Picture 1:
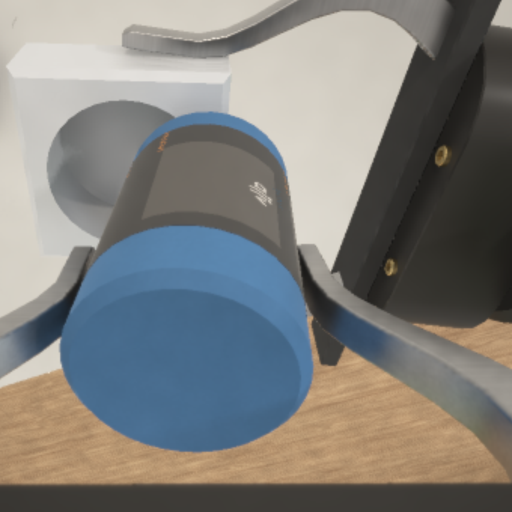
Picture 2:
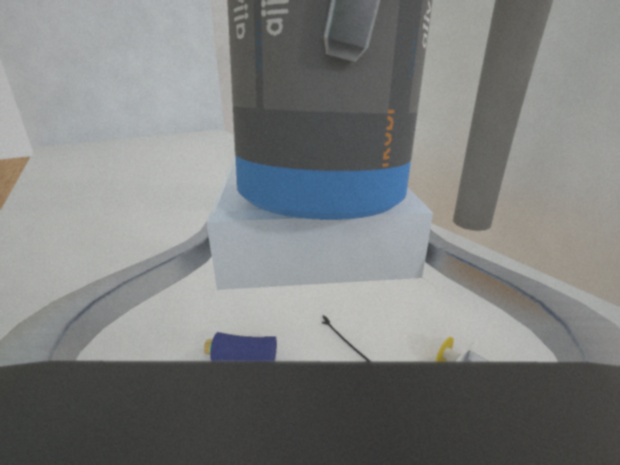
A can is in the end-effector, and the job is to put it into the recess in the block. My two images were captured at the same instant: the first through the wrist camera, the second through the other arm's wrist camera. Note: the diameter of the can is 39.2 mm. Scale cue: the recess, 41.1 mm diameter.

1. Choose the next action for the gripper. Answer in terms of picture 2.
Swing the can's rear end 5.2° closer to the camera, pivoting on its leading end. Shift the can 2.2 mm left and 20.3 mm farther from the camera. Then slide it straight in.
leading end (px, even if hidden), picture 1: [208, 186]
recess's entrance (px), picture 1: [128, 179]
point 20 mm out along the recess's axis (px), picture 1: [120, 222]
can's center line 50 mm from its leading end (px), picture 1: [191, 314]
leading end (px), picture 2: [321, 194]
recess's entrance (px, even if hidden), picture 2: [312, 177]
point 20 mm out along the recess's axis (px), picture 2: [312, 106]
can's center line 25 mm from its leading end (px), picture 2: [325, 81]
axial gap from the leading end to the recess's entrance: 2.4 mm
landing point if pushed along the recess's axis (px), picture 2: [321, 203]
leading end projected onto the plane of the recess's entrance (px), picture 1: [208, 181]
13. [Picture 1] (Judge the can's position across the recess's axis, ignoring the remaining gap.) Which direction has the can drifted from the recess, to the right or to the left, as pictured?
It has drifted to the right.
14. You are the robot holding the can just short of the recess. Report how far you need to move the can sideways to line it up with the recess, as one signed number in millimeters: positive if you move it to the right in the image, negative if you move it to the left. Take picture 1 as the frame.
-20.4 mm
